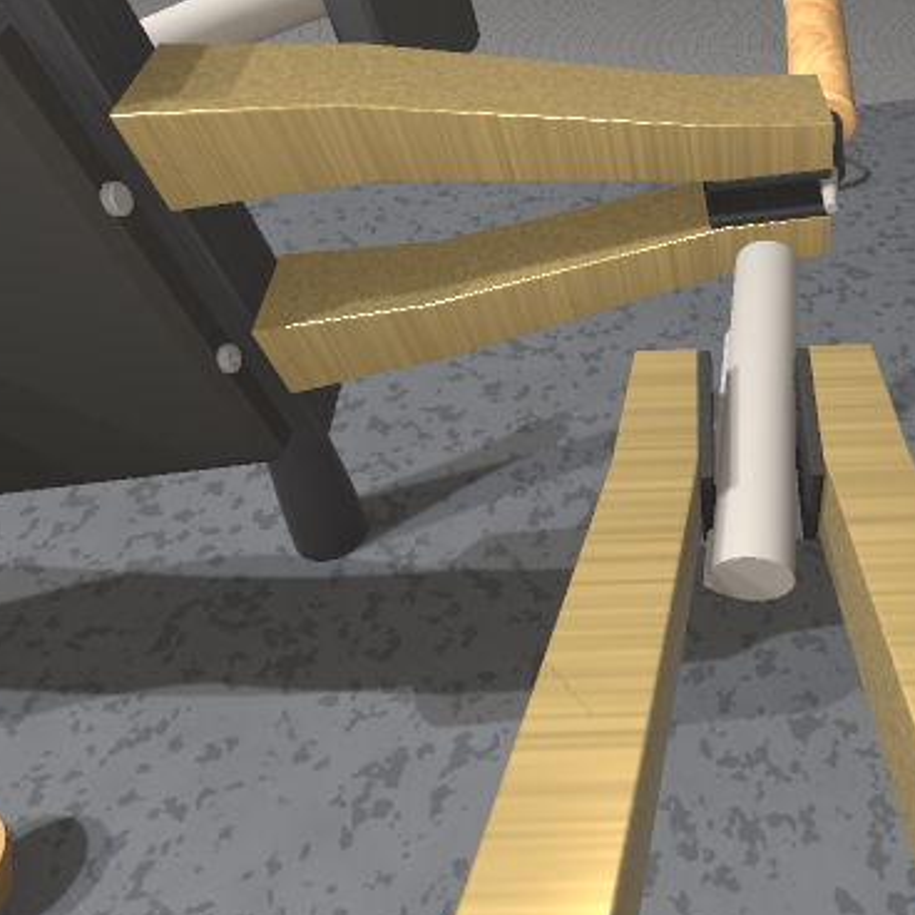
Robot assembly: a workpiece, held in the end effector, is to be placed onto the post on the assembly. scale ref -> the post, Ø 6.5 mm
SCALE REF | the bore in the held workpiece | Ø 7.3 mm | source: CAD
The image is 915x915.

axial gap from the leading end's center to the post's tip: 7 mm
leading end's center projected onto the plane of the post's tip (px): (766, 234)

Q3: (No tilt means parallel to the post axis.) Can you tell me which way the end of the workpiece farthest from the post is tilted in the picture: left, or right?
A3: Left

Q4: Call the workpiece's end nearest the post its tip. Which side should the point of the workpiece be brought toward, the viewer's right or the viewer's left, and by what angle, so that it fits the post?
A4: The viewer's left, 2°
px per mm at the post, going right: 6.3
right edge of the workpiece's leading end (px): (798, 262)
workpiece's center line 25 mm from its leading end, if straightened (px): (767, 381)
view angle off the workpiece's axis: 41°
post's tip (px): (831, 208)

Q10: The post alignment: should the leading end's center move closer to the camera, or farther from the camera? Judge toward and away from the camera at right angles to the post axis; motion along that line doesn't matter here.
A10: closer

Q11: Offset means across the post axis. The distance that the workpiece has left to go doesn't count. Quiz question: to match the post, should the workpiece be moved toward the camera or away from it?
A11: Toward it
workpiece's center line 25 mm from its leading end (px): (761, 380)
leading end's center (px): (766, 263)
